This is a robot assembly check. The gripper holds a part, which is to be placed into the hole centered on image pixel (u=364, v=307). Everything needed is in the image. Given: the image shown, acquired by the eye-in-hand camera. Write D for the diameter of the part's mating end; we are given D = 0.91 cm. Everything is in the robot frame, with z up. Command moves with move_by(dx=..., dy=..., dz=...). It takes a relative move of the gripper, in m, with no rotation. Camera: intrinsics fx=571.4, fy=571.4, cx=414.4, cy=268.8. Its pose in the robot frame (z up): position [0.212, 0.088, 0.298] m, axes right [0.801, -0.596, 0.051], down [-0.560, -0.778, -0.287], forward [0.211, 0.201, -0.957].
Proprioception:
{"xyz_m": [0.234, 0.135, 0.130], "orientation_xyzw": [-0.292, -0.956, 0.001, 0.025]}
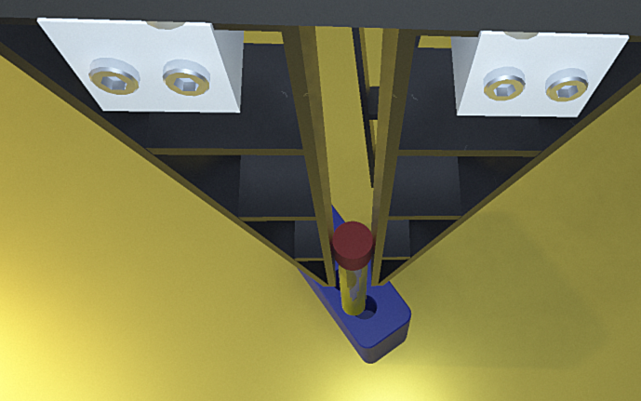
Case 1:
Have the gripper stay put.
move_by(dx=0.000, dy=0.000, dz=0.000)
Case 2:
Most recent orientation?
[-0.292, -0.956, 0.001, 0.025]
